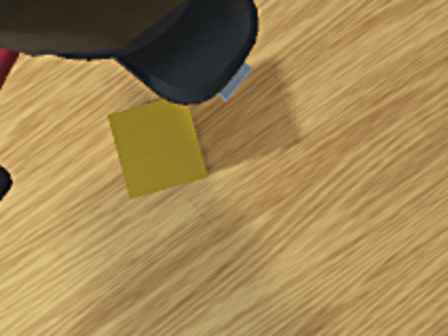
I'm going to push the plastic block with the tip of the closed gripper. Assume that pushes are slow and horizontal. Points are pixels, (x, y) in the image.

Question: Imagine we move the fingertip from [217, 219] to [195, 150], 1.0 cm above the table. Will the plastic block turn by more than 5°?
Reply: Yes
